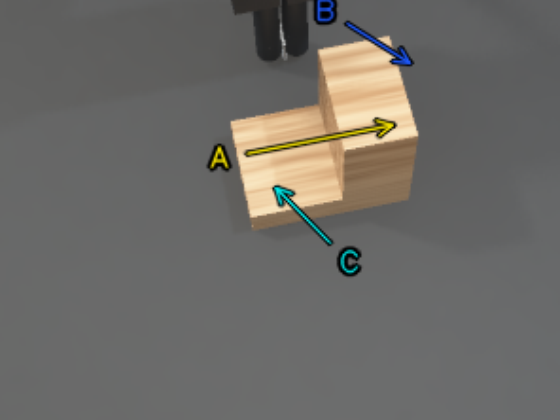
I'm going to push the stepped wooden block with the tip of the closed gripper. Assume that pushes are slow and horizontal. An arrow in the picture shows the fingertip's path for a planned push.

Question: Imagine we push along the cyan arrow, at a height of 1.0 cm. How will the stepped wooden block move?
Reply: It slides, and turns clockwise by about 30° (seen from above).
